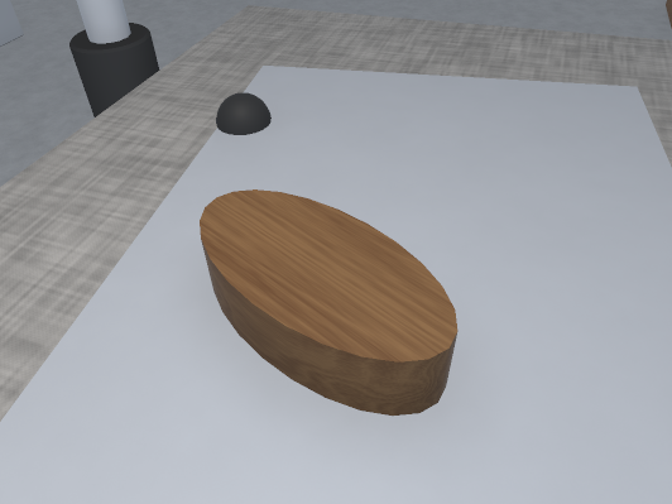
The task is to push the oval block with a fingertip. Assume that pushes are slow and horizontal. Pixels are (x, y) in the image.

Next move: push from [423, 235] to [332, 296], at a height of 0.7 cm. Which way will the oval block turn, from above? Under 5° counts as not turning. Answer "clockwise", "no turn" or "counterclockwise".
no turn
